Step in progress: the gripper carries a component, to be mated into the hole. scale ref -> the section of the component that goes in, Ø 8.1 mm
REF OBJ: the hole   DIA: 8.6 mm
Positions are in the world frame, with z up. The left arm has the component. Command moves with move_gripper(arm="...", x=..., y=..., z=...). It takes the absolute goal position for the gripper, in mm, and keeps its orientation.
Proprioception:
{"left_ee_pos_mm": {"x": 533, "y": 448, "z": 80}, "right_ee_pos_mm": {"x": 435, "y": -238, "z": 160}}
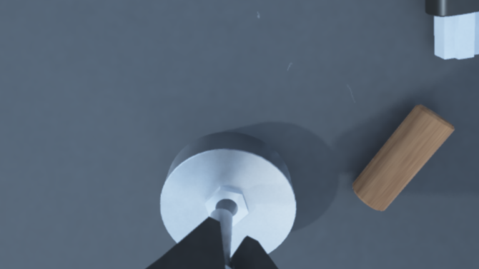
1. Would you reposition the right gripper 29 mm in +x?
move_gripper(arm="right", x=464, y=-238, z=160)
